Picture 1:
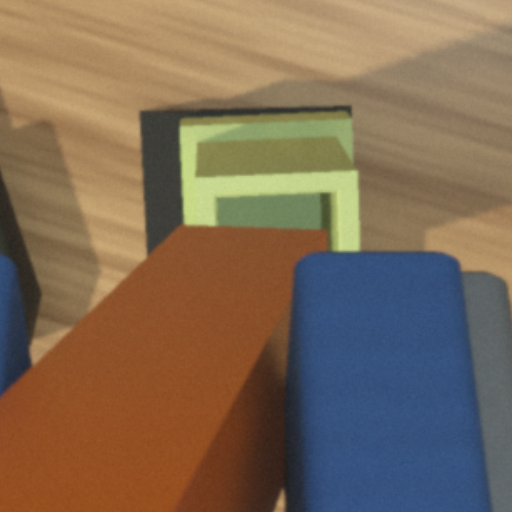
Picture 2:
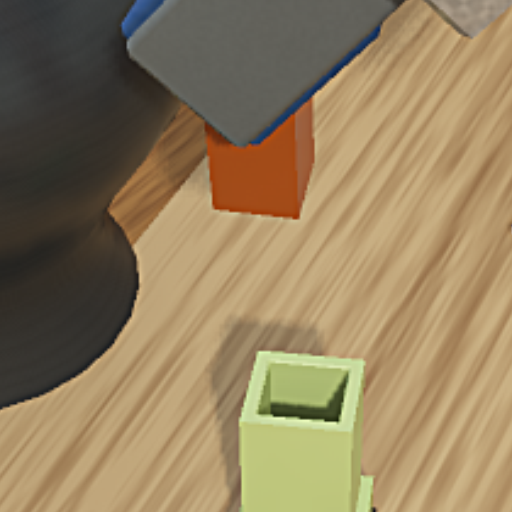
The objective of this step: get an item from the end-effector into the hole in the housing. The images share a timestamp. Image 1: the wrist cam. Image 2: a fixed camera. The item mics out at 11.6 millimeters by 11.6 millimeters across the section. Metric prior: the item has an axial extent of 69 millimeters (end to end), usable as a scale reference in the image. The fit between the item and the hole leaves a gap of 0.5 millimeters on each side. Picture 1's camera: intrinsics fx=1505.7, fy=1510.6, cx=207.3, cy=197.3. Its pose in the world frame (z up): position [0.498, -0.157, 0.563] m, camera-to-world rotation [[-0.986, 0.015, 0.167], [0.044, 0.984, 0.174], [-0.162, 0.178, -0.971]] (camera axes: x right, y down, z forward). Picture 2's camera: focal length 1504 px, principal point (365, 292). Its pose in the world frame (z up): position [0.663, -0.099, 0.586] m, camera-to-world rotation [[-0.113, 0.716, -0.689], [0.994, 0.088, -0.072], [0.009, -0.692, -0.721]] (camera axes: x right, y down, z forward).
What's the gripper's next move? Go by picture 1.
Swing the item's tail end 10.7 degrees right, pivoting on its tip. Turn it 2.5 degrees counterclockwise, as seen from its tail end. Shift the item 3.9 mm right and 4.7 mm down in the image. Then slide it straight in.
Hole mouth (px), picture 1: (279, 254)
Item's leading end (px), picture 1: (253, 299)
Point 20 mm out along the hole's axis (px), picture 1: (289, 300)
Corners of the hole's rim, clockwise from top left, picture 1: (217, 197), (337, 192), (340, 309), (222, 314)
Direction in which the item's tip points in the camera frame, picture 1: [0.19, -0.18, 0.97]
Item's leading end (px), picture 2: (264, 184)
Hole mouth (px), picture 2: (303, 390)
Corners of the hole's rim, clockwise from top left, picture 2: (269, 360), (349, 367), (339, 421), (256, 413)
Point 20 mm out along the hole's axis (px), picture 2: (304, 285)
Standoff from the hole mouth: 39.1 mm
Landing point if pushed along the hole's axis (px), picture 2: (268, 402)
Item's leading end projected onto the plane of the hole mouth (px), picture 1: (242, 209)

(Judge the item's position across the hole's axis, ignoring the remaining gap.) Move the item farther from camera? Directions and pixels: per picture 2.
Yes
